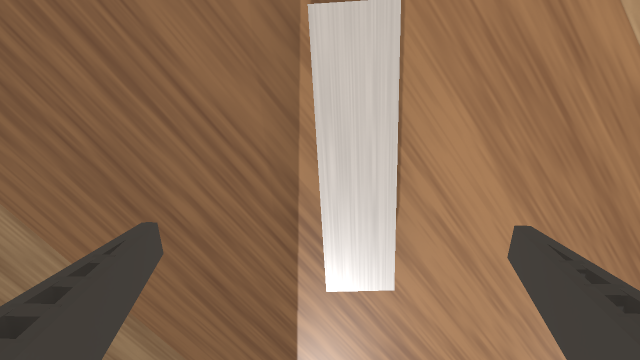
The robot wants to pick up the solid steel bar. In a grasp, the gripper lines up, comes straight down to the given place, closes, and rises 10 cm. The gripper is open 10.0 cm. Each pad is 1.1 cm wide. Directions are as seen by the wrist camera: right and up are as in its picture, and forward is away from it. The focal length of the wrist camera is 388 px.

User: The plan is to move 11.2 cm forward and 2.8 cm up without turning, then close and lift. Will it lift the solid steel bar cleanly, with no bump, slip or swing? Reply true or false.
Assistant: true

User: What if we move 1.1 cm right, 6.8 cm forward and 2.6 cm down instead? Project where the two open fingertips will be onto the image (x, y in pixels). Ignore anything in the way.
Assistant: (243, 272) and (461, 275)
